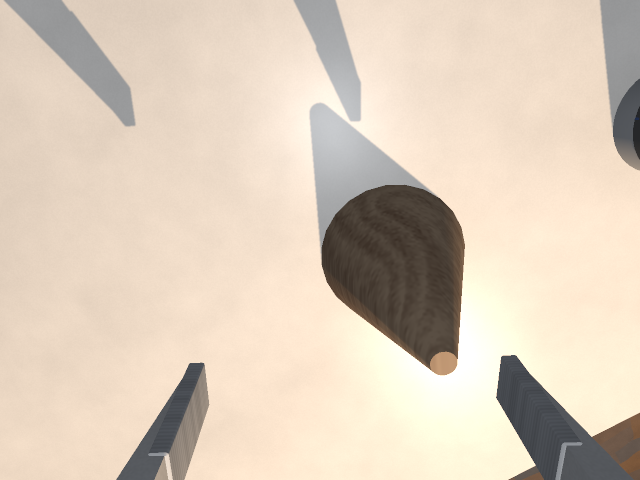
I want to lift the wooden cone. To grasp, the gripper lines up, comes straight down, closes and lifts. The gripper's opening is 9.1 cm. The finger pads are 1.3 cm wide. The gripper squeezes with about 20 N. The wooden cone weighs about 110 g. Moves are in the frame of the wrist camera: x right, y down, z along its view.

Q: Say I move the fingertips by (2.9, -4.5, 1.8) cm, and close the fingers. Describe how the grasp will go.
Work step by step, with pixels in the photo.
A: Open fingertips: (301, 238) and (558, 232)
Their height above the table: 7.7 cm
Way in: clear.
Between the pads: nothing. They close 1.7 cm to the side of it.
Answer: The fingers miss it, and close on air.

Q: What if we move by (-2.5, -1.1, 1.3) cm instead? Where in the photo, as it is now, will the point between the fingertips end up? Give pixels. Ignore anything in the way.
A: (277, 336)

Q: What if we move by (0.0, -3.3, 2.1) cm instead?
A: (348, 269)
